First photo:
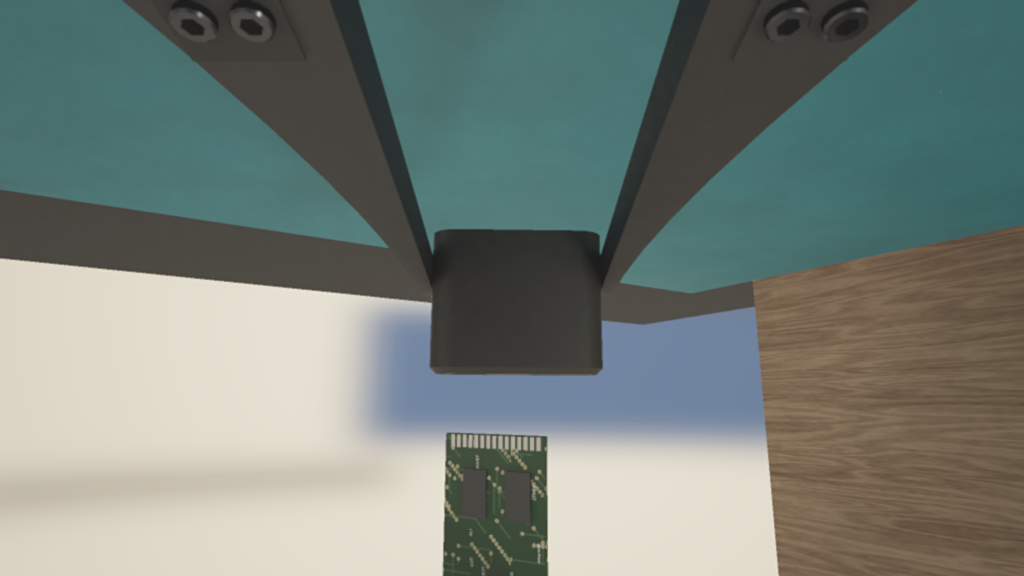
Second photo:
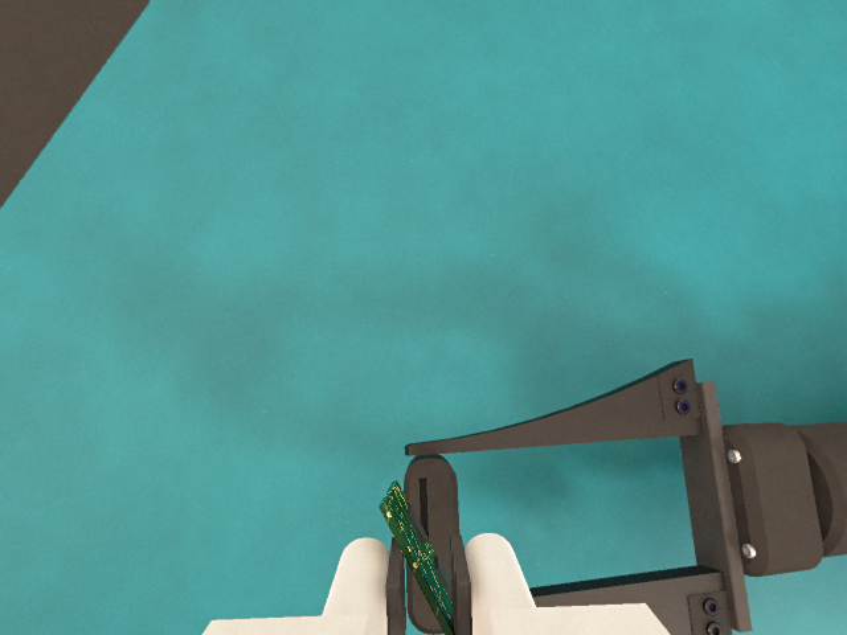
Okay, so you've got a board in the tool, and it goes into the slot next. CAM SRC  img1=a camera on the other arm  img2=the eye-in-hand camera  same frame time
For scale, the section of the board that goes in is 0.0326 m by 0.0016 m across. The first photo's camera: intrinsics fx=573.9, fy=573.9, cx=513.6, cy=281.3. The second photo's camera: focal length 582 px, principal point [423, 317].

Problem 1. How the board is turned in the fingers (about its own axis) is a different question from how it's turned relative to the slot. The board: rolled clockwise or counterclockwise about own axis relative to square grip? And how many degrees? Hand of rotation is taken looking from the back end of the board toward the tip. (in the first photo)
counterclockwise, 27 deg

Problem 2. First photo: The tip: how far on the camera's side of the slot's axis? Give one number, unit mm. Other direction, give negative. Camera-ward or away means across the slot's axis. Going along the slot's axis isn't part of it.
-0.5

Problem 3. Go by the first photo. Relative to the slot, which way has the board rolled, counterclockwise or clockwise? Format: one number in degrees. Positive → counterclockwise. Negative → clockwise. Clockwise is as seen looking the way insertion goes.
27

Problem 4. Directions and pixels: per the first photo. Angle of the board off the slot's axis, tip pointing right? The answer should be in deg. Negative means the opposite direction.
0
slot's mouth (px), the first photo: [505, 374]
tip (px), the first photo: [494, 434]
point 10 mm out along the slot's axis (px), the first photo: [505, 409]
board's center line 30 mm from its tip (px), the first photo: [493, 543]
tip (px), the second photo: [422, 534]
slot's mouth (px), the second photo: [424, 534]
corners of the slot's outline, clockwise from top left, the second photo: [419, 478], [426, 477], [430, 593], [422, 593]
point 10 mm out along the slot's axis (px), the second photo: [424, 541]
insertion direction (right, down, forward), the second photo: [0.00, 0.18, 0.98]
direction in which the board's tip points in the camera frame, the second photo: [0.00, 0.18, 0.98]
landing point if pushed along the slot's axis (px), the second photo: [422, 524]
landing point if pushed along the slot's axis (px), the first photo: [495, 374]

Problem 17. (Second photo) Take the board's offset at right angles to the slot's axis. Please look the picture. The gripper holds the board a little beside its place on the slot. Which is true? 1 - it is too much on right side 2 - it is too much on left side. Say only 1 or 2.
2

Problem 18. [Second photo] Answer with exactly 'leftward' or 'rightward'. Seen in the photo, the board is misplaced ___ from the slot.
leftward
